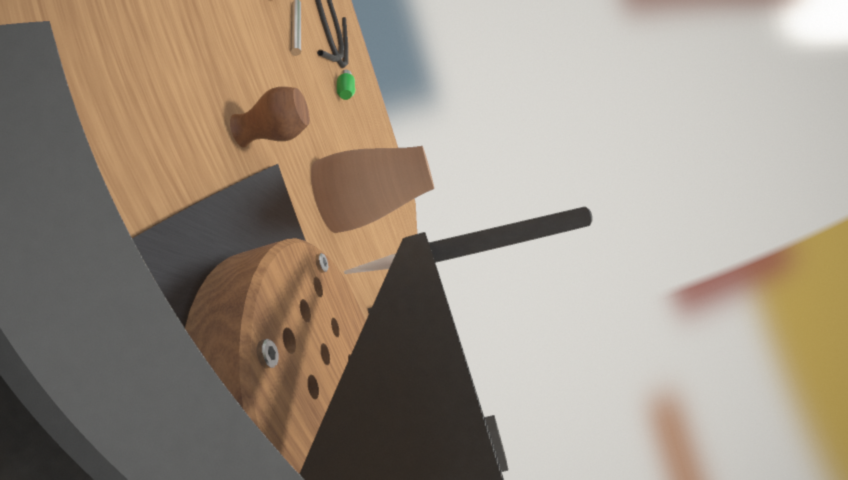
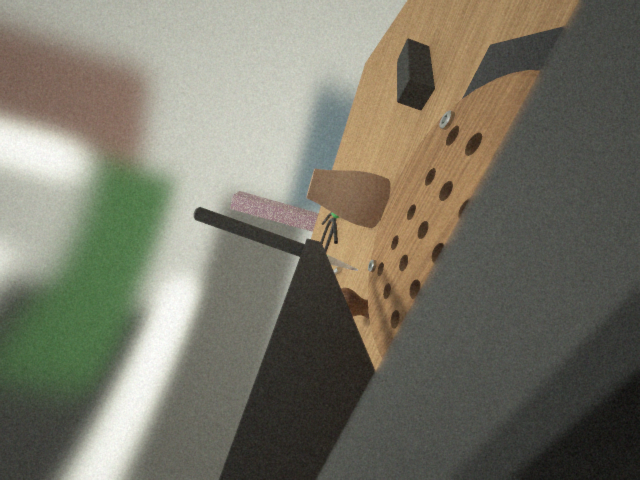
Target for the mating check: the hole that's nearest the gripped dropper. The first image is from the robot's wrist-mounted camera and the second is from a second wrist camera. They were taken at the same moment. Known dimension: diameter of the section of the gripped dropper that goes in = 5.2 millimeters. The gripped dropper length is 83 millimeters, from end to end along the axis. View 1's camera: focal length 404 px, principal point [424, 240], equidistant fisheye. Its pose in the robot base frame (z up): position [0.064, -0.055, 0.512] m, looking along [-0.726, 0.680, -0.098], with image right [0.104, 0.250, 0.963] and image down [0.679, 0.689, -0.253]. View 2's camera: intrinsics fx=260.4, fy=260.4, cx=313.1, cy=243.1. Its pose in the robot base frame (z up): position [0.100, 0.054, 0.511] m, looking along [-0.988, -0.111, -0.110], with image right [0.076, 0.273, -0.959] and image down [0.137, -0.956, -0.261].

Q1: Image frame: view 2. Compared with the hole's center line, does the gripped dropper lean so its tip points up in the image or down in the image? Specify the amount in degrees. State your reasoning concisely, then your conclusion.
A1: Tip at [357, 270]
50 mm back along its center line: [261, 236]
If it were straight, that would be at [259, 243]
The difference has a component of 8.2 px up in the image
At about 2.09 px/mm, that's 8.2 / 2.09 = 3.9 mm
Its tail end leans asin(3.9 / 50) = 4° that way, so its tip points down in the image
Answer: 4 degrees down
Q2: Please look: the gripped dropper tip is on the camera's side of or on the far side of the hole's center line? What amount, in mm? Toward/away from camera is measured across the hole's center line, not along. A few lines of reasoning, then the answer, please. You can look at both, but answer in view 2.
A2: View 2: tip at [357, 270], hole at [380, 269]
View 1: tip at [344, 272], hole at [318, 287]
Let g be the gap along the axis, d the offset away from view 2's camera, and s the offset downward in view 2
s ≈ 3.4 mm
In view 2 it looks 10.5 mm out along the axis: 0.93 g + 0.37 d = 10.5
In view 1 it looks -2.5 mm across the axis (down is positive): -0.82 d - 0.58 s = -2.5
Solving: g = 11.0 mm, d = 0.6 mm
Answer: 0.6 mm to the far side
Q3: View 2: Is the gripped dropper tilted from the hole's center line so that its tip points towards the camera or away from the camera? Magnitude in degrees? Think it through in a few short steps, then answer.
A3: If it were straight, the gripped dropper would be seen about 73° from end-on
It's seen about 74° from end-on
Its tail end leans 74 - 73 = 1° away from the camera, so its tip points towards the camera
Answer: 1 degree towards
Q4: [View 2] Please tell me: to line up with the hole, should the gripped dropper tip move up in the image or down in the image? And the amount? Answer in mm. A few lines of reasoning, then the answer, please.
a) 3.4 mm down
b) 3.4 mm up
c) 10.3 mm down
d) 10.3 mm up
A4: Tip at [357, 270], hole at [380, 269]
Gap along the axis ≈ 11.0 mm
Pushed straight in, it lands at [378, 275]
Its miss has a component of 6.8 px down in the image
Scale that way ≈ 2.0 px/mm
Offset = 6.8 / 2.0 = 3.4 mm
Answer: b
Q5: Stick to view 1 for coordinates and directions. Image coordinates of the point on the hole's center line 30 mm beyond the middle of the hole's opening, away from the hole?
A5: [403, 265]
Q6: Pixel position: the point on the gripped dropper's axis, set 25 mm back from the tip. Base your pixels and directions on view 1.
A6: [420, 255]
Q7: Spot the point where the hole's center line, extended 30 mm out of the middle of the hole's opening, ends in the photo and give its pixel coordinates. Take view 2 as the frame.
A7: [323, 253]
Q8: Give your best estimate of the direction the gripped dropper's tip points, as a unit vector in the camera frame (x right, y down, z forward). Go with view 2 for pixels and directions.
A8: [0.94, 0.34, 0.08]
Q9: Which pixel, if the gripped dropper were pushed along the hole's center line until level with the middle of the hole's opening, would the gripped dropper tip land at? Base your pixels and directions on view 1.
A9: [313, 280]
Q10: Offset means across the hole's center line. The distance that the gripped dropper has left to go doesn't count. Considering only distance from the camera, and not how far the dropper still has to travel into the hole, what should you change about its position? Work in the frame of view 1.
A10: Move it farther from the camera
